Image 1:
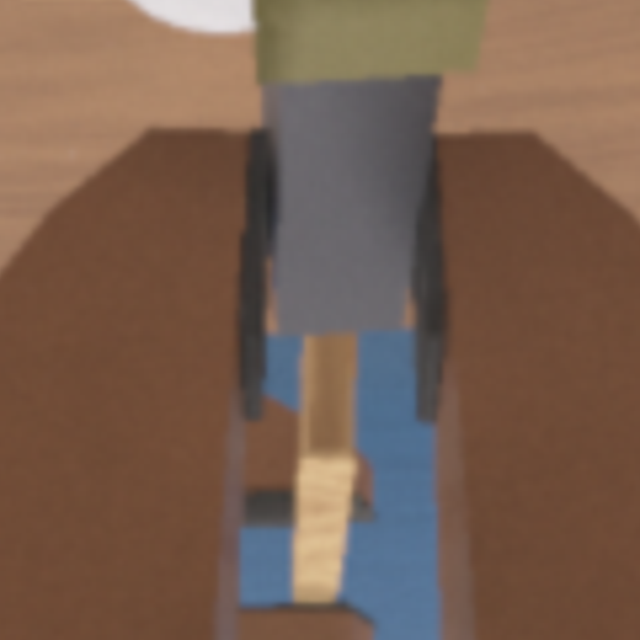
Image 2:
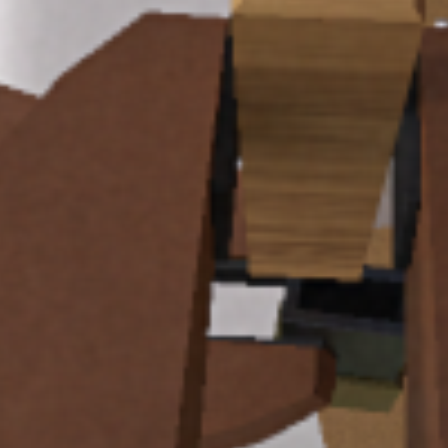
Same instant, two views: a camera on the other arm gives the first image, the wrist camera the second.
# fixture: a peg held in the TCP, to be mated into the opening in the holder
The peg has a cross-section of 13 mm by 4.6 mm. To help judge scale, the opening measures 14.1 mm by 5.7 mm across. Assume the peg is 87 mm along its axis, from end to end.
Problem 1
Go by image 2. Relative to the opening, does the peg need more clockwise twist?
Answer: Yes.
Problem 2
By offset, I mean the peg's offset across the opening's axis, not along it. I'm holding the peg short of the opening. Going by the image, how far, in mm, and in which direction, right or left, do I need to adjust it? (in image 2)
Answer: 6.6 mm, right
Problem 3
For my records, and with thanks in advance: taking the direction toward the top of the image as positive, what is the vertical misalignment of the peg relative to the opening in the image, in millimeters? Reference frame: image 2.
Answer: +0.8 mm
